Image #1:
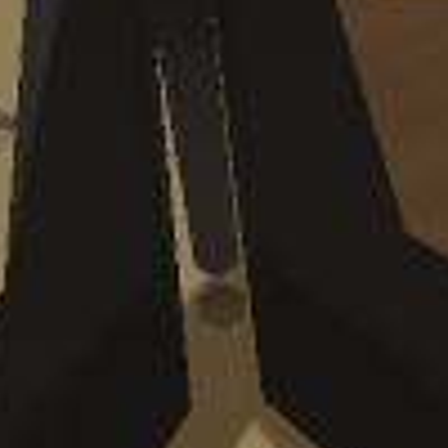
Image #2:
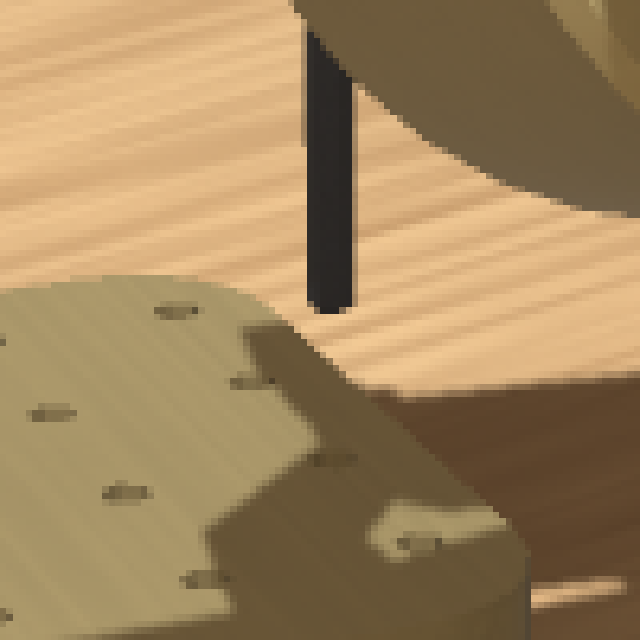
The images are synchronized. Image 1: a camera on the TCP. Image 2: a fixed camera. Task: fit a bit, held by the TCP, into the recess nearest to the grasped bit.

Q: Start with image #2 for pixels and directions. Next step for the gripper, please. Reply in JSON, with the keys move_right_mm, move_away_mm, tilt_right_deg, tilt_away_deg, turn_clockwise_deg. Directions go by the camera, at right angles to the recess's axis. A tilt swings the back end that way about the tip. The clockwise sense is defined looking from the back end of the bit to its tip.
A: {"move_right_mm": -0.1, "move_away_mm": 0.0, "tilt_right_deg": 0, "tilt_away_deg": 0, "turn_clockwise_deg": 0}
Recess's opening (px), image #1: (221, 305)
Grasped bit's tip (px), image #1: (215, 254)
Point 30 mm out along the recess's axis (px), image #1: (199, 155)
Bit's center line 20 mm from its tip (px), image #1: (200, 143)
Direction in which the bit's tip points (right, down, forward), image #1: [-0.03, 0.47, 0.88]
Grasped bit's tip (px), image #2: (331, 306)
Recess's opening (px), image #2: (332, 459)
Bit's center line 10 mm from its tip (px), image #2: (330, 173)
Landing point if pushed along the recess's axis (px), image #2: (334, 459)
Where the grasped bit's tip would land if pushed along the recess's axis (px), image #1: (223, 305)
